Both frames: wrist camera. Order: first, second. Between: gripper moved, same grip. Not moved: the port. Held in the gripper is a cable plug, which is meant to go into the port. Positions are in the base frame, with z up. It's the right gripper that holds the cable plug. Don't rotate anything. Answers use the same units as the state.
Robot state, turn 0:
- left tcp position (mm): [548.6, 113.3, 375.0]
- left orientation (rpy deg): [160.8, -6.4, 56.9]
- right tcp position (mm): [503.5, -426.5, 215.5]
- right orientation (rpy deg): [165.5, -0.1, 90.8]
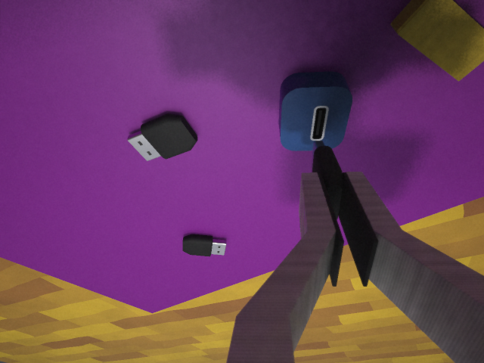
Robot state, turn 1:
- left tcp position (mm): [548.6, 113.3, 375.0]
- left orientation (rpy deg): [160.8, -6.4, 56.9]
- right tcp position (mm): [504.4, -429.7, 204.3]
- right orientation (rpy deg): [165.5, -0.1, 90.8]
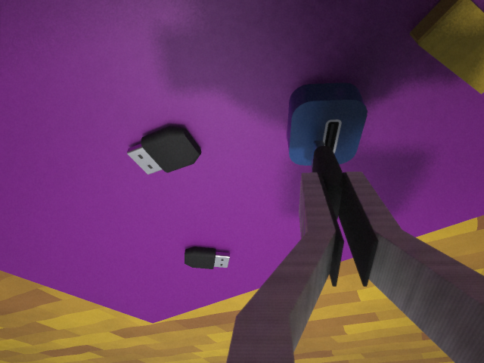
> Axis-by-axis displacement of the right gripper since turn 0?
[0.9, -3.2, -11.2]
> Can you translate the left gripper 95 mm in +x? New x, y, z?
[643.6, 113.3, 375.0]
